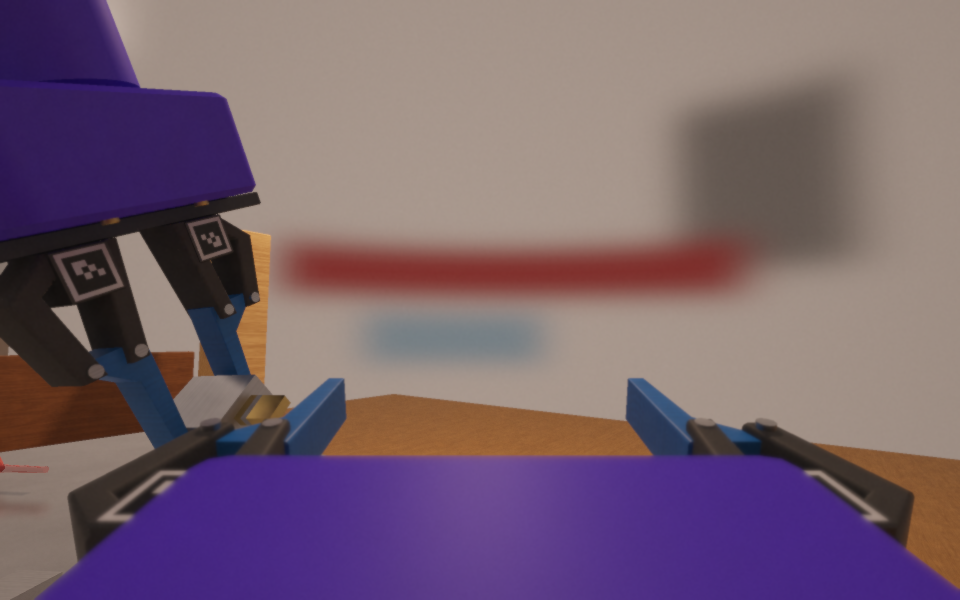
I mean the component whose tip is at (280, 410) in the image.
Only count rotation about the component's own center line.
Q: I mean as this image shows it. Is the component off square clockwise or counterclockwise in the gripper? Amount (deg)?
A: counterclockwise, 19 degrees
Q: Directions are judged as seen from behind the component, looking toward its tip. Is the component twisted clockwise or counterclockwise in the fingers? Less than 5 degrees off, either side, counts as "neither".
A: clockwise
